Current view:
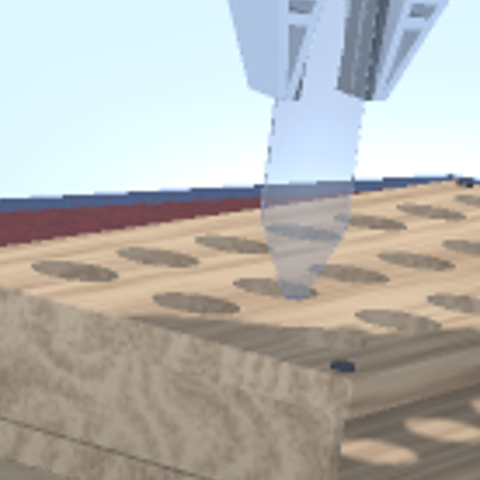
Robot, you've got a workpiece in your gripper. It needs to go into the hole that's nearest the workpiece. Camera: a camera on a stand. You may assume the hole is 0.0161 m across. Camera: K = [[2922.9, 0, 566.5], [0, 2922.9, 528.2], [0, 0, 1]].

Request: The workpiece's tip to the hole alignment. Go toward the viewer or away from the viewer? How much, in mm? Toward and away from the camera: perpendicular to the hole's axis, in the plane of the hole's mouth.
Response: Hard to tell from this view: somewhere between 7 mm toward and 5 mm away. A closer look or another angle would help.
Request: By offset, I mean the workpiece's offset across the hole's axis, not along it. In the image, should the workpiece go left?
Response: No
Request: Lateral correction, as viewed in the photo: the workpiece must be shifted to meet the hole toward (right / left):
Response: Right
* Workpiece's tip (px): (293, 297)
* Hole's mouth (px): (322, 337)
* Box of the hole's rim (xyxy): [277, 326, 367, 349]
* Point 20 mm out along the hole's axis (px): (337, 226)
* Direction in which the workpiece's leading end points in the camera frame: [-0.15, 0.95, 0.27]
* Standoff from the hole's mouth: 6 mm
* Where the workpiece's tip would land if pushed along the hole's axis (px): (289, 331)
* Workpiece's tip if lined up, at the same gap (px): (326, 303)
